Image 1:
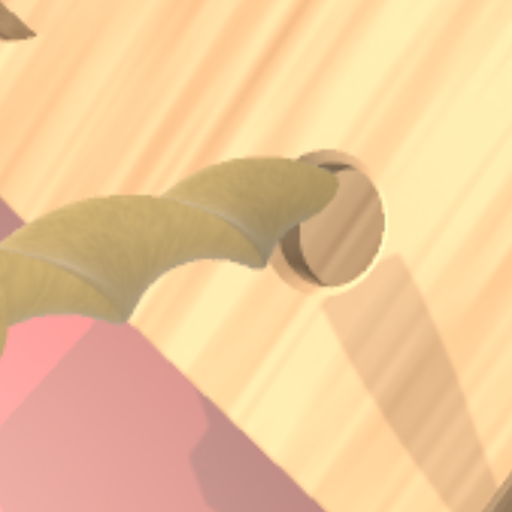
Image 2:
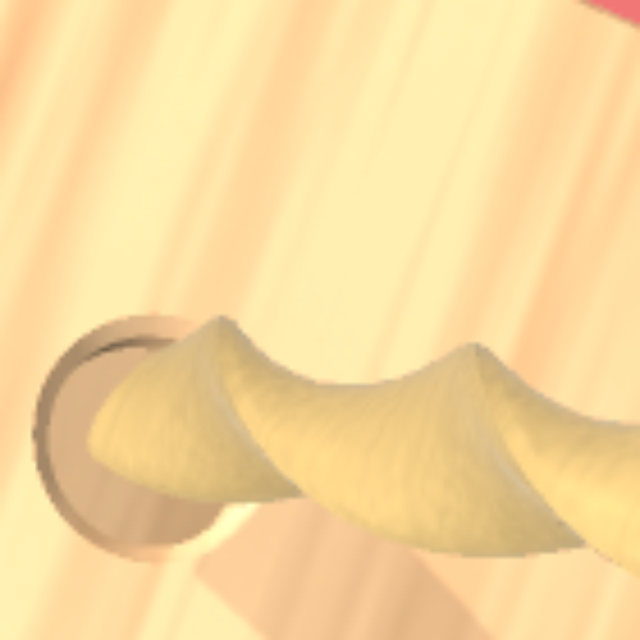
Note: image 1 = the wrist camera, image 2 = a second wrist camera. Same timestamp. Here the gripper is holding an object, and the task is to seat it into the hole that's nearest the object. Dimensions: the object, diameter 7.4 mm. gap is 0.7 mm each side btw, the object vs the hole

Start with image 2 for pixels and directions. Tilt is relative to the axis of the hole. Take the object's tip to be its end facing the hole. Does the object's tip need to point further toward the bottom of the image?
Yes
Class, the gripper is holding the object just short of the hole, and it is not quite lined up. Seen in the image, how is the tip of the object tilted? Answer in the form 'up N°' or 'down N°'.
up 13.0°
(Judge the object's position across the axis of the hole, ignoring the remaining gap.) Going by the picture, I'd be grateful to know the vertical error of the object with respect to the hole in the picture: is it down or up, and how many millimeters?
Up, 1.1 mm
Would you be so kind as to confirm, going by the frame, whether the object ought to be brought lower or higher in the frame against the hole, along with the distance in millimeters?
Lower, 1.1 mm
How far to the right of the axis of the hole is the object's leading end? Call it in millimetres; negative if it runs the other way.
-0.6
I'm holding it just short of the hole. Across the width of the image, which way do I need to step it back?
To the right.
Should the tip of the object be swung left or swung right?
It should be swung right.
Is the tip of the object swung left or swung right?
It's swung left.
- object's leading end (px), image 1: [294, 199]
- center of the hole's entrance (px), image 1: [324, 223]
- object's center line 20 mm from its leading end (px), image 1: [155, 244]
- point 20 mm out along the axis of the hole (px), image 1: [134, 175]
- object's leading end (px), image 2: [157, 399]
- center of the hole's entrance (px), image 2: [155, 438]
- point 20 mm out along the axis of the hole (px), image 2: [273, 350]
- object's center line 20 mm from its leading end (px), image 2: [411, 440]
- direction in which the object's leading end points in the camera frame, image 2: [-0.42, -0.22, 0.88]
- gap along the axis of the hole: 3.2 mm
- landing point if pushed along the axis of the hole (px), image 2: [140, 412]
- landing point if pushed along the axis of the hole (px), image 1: [321, 206]
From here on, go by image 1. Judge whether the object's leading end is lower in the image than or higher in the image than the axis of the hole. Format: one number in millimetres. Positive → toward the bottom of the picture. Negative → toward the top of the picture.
-1.1
